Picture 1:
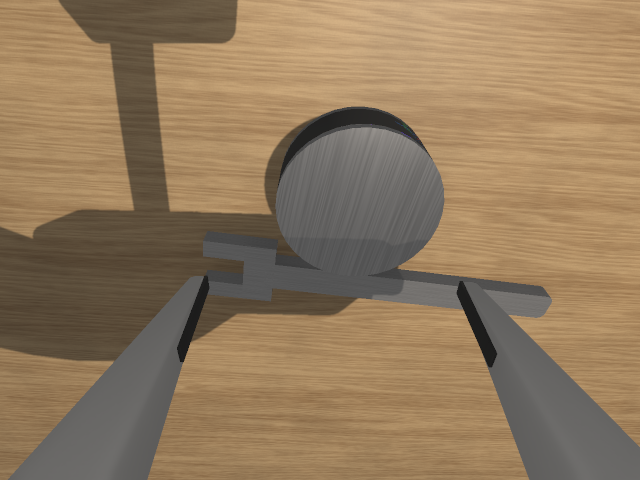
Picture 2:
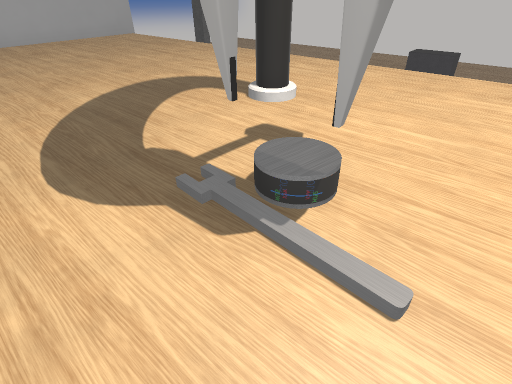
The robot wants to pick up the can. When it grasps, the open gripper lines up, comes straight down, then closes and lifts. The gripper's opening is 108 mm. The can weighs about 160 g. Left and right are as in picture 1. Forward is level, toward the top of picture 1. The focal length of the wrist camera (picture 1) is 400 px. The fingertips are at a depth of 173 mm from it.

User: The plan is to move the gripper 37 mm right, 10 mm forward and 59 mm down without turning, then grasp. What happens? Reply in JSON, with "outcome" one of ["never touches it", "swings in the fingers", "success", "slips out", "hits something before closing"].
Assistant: {"outcome": "hits something before closing"}

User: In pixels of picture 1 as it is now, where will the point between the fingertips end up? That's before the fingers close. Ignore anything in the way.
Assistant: (399, 199)

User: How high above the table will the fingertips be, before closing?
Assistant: 19 mm
